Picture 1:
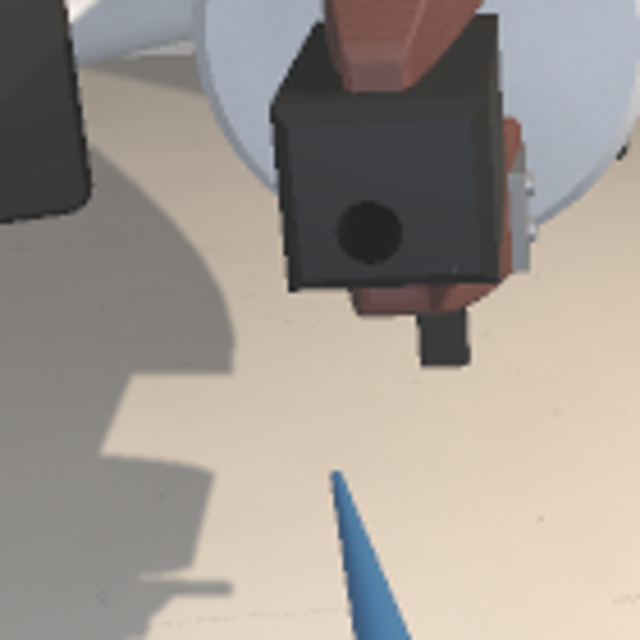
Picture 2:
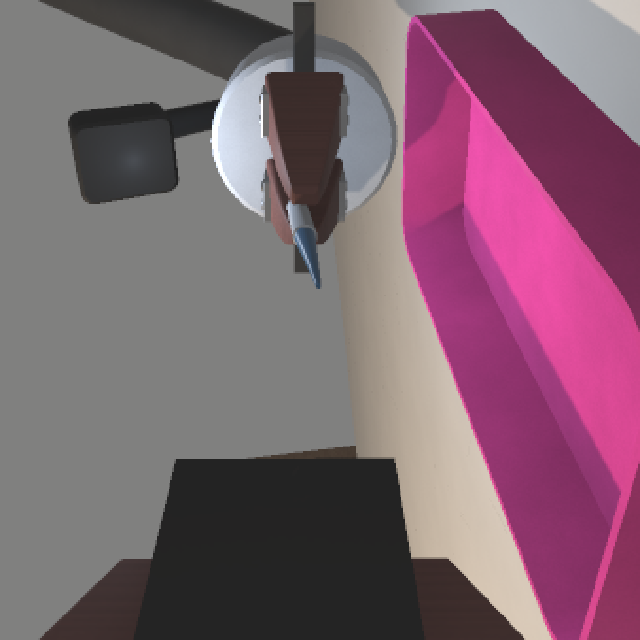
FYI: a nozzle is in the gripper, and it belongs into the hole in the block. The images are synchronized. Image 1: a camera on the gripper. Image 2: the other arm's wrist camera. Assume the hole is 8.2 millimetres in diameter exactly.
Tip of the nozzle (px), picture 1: (336, 476)
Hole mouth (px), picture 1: (369, 233)
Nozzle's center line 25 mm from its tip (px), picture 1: (371, 602)
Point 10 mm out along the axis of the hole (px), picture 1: (362, 260)
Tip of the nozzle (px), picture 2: (318, 286)
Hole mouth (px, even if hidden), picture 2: (320, 520)
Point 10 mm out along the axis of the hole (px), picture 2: (318, 461)
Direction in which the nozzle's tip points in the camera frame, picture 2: [0.06, 0.14, -0.99]
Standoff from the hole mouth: 63.8 mm
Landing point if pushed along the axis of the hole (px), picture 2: (329, 537)
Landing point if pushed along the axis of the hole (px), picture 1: (391, 240)
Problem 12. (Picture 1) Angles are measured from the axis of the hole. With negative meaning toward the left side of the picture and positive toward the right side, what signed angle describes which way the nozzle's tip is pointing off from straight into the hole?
-11°
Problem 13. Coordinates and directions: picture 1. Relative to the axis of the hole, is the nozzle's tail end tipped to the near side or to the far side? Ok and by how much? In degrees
Near side, 7 deg
